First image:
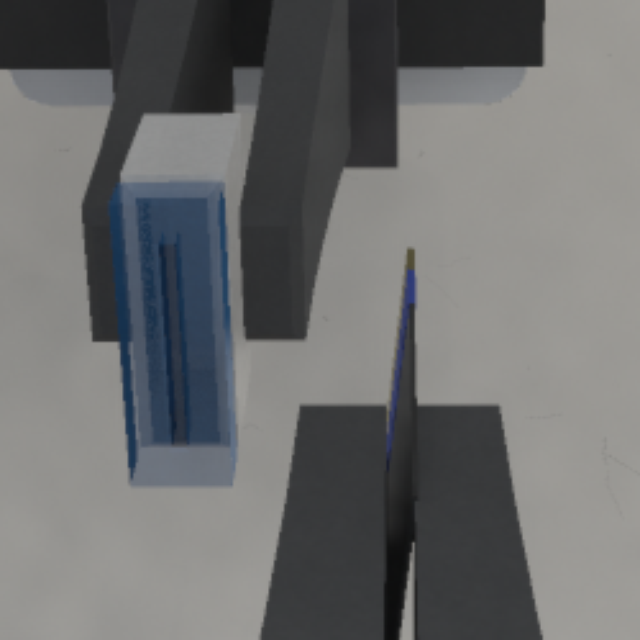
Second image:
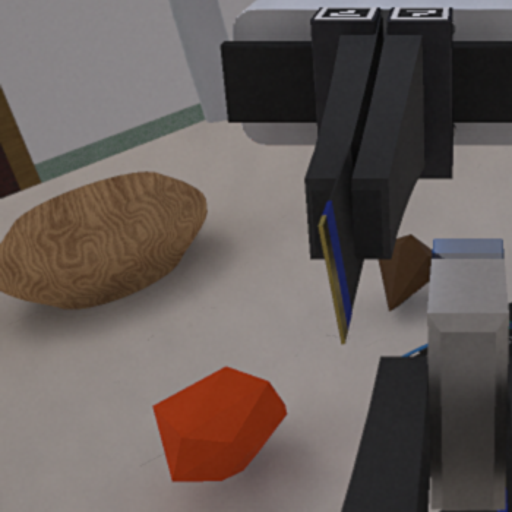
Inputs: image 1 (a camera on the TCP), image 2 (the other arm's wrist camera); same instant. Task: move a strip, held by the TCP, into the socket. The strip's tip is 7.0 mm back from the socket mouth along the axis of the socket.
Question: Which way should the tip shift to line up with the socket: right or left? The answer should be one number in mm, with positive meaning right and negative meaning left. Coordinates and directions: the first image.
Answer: -22
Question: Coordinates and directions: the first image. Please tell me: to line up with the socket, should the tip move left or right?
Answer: Left
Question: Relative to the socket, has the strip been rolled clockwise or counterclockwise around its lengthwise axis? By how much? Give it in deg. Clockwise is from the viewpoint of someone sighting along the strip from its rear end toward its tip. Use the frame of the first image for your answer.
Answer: Clockwise, 6 deg
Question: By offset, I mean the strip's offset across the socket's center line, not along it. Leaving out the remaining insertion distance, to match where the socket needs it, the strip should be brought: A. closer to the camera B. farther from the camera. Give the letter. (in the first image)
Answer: B
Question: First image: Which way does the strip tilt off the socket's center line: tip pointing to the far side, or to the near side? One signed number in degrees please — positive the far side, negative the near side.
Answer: 0
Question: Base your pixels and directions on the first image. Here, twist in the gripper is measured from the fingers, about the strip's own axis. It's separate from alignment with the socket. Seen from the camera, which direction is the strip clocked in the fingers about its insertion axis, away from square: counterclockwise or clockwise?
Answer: clockwise
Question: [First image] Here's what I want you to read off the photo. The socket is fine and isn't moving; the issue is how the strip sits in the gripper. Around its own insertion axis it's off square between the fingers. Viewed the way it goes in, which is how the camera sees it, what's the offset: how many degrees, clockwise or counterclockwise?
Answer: 6 degrees clockwise
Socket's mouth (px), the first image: (172, 350)
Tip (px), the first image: (397, 353)
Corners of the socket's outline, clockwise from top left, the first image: (158, 246), (174, 246), (186, 449), (171, 449)
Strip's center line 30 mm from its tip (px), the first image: (398, 564)
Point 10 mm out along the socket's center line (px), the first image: (158, 407)
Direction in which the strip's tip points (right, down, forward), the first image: [0.01, -0.34, 0.94]
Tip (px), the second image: (332, 286)
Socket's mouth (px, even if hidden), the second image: (468, 329)
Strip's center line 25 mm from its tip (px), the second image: (350, 222)
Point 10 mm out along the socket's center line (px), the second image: (468, 298)
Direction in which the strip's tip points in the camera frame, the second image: [0.00, 0.36, -0.93]
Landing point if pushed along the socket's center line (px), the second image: (325, 308)
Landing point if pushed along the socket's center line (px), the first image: (397, 315)
